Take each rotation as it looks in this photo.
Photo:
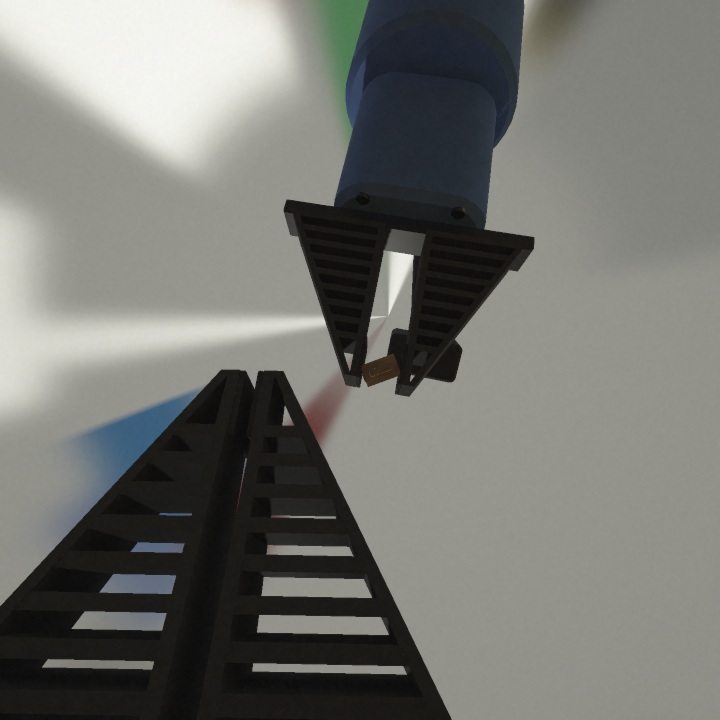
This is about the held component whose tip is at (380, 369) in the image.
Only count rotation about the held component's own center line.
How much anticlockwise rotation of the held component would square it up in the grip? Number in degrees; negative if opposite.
-30
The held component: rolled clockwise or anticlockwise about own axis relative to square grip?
anticlockwise
